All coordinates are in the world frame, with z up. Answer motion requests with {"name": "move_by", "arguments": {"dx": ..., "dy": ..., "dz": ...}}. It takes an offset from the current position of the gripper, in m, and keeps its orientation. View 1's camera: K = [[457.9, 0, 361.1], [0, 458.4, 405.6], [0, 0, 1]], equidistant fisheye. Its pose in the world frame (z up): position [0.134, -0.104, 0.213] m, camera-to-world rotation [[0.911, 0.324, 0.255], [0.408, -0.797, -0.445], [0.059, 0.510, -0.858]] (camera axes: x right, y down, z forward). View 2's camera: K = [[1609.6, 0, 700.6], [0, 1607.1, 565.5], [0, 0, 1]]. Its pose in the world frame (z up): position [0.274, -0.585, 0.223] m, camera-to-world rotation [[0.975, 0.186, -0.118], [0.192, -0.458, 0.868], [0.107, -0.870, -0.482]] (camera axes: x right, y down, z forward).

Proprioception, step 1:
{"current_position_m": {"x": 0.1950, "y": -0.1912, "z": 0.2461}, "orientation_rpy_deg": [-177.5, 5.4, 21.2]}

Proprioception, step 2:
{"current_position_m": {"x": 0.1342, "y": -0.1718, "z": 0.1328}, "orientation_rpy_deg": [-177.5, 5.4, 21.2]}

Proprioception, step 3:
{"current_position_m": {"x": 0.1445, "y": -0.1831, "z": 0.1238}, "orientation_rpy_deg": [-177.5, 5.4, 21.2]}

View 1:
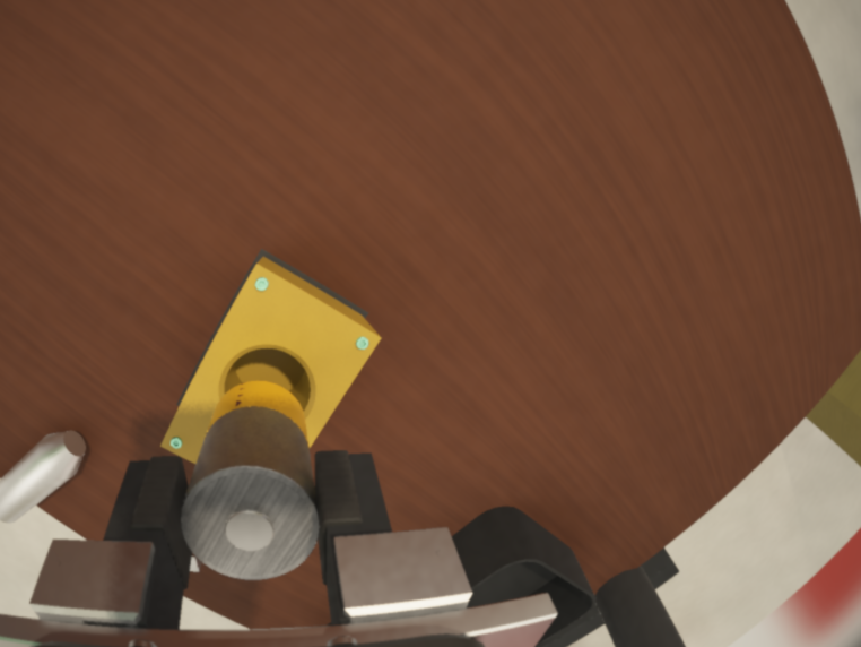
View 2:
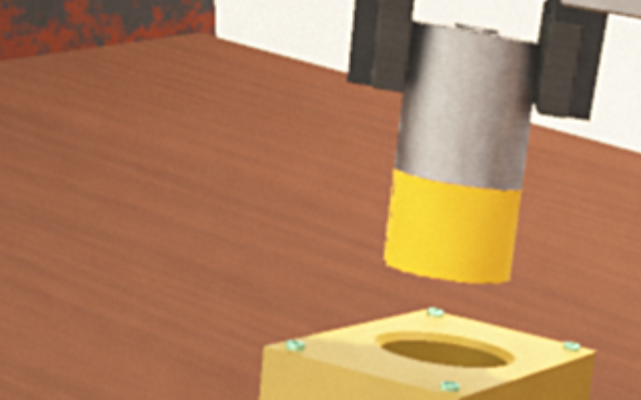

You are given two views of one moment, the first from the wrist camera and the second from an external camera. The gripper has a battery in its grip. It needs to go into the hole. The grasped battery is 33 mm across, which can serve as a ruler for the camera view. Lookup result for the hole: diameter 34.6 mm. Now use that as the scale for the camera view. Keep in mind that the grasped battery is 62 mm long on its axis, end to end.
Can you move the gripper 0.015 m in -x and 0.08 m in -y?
{"name": "move_by", "arguments": {"dx": -0.0150, "dy": -0.0800, "dz": 0.0000}}
